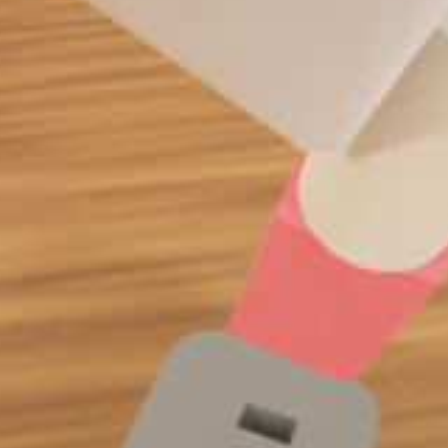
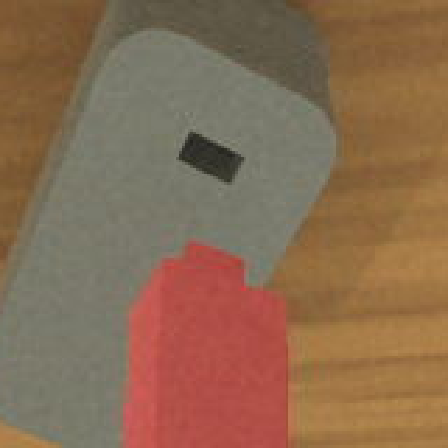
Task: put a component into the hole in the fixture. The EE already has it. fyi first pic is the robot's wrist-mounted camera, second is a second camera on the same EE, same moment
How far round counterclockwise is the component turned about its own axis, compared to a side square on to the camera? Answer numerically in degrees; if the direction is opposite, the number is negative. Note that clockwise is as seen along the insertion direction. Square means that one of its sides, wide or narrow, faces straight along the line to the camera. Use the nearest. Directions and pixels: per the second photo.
-24.8
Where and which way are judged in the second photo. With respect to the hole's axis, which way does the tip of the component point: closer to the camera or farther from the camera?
closer
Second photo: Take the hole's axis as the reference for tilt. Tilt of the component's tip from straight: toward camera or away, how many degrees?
Toward, 16.0°
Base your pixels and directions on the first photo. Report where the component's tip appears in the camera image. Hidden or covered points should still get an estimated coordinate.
(293, 336)
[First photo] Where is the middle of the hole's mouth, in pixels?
(267, 423)
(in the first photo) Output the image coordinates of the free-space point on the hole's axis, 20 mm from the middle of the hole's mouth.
(288, 348)
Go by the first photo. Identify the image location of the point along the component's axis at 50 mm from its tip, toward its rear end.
(398, 165)
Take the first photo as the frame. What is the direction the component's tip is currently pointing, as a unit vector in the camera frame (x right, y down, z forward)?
[-0.04, 0.40, 0.92]
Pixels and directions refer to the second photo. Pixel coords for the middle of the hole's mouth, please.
(211, 158)
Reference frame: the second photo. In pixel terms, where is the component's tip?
(209, 258)
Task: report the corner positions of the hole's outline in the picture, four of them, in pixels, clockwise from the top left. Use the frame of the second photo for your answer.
(190, 130), (245, 157), (230, 185), (176, 159)
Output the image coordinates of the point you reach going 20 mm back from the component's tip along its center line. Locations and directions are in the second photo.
(205, 402)
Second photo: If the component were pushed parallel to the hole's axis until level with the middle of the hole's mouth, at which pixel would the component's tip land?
(212, 158)
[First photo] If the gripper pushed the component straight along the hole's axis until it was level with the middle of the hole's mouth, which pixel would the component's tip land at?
(268, 423)
